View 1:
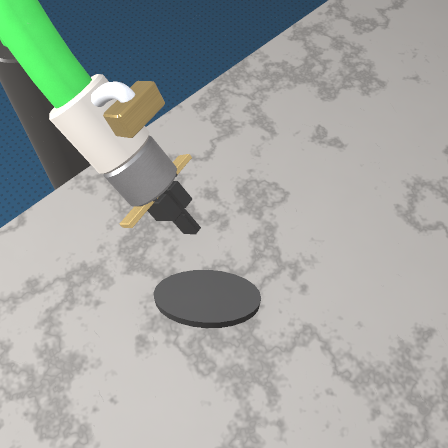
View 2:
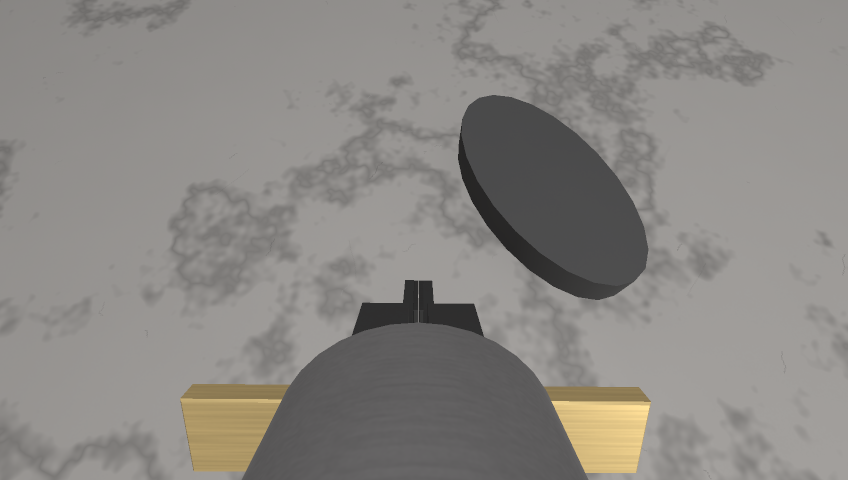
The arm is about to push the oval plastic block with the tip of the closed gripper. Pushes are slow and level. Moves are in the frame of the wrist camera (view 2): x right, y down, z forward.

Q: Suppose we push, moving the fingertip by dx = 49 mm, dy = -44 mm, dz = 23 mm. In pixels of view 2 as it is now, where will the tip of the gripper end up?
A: [531, 197]

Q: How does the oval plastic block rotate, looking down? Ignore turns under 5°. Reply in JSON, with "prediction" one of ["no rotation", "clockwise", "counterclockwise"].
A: {"prediction": "no rotation"}

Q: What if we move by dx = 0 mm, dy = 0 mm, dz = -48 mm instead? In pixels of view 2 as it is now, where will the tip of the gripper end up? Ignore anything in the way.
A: [415, 341]
